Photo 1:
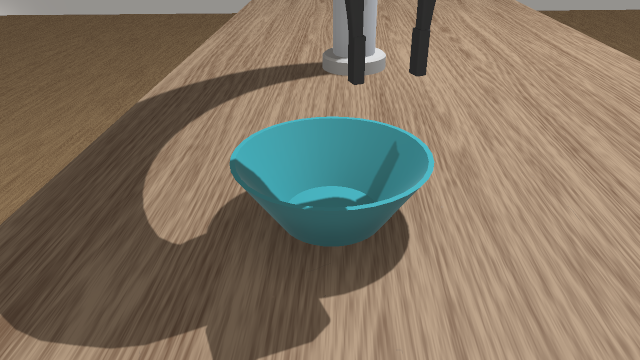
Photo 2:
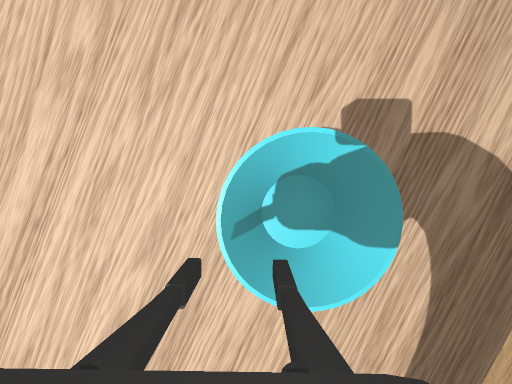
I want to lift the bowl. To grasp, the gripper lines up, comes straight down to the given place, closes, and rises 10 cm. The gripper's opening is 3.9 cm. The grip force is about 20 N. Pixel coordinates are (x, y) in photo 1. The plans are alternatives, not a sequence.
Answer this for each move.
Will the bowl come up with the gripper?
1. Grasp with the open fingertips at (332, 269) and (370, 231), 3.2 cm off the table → No.
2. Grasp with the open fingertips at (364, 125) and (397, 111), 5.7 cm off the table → No.
